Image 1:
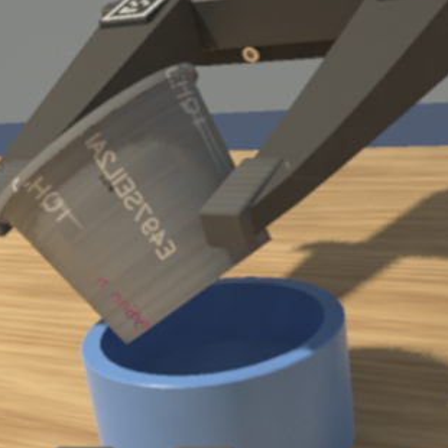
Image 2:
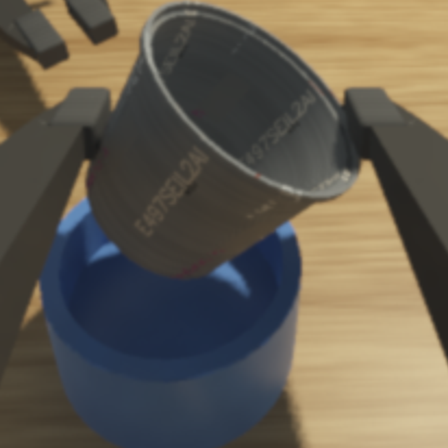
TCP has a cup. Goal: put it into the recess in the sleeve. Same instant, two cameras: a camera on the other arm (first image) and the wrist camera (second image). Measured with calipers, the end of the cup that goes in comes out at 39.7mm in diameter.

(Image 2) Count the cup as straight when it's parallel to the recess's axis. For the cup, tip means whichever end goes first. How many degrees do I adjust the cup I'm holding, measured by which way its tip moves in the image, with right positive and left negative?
32.8°
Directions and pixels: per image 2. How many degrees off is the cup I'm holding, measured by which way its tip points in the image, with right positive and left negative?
-32.8°
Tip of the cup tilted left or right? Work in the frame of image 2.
Left
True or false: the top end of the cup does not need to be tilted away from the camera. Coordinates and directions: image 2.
False
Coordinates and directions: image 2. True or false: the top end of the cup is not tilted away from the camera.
True
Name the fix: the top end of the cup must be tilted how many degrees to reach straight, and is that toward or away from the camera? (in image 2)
5.5 degrees away from the camera
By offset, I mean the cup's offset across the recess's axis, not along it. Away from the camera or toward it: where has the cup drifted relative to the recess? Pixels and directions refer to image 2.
Away from it
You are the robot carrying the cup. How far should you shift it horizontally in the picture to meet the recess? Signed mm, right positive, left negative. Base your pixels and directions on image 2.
+1 mm
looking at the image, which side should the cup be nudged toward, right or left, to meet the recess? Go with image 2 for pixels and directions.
right
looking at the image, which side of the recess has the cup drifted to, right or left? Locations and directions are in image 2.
left
